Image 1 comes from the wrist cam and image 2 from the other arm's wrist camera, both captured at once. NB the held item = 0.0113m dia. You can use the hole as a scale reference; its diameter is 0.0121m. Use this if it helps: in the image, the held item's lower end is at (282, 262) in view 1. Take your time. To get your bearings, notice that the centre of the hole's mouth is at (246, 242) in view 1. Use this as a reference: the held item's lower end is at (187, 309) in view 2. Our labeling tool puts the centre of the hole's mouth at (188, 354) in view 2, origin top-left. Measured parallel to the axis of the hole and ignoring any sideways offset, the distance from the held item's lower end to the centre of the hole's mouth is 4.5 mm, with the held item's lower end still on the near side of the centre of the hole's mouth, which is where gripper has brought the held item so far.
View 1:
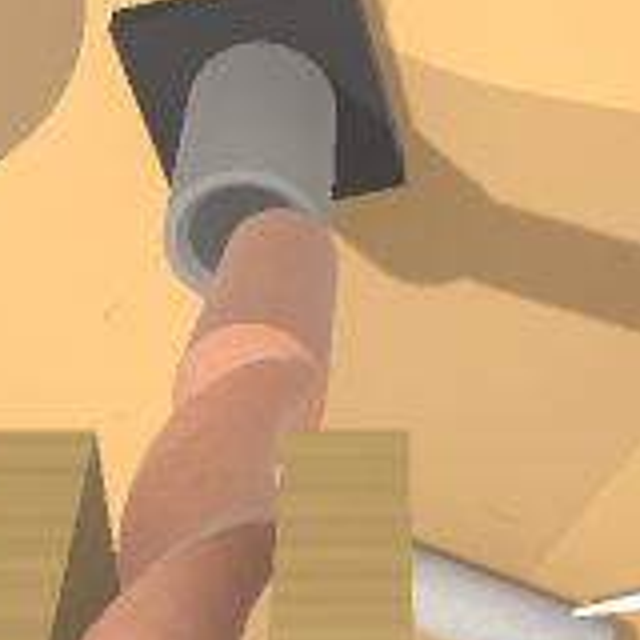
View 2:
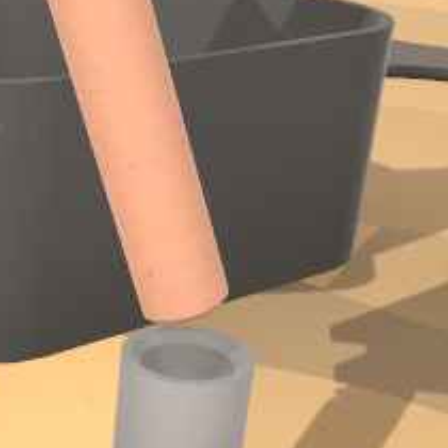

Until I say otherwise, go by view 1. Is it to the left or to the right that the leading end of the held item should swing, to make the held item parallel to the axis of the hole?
left
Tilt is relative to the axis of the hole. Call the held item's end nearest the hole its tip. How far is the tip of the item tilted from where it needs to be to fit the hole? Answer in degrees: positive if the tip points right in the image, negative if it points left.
+2°
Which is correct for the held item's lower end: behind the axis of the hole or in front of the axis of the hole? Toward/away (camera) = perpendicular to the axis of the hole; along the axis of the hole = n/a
in front
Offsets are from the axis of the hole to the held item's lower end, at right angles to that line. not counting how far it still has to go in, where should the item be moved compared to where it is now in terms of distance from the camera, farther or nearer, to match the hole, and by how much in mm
farther, 1 mm
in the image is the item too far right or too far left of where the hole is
too far right
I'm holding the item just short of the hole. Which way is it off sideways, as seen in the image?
Right.
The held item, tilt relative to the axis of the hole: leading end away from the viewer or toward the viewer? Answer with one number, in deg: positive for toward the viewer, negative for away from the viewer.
-21
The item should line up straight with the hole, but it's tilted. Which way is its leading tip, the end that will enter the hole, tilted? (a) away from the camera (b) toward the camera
a
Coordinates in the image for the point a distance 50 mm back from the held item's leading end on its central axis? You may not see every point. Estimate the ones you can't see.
(241, 429)
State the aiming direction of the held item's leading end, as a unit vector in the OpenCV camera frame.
[-0.01, -0.32, 0.95]
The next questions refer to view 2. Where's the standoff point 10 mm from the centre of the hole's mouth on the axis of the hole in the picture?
(196, 281)
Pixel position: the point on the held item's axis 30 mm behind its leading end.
(122, 80)
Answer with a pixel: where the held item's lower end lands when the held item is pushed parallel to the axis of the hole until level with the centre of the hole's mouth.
(184, 340)
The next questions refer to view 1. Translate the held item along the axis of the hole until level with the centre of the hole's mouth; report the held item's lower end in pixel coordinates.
(284, 237)
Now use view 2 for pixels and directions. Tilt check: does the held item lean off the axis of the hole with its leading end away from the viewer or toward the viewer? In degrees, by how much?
toward, 1 degree
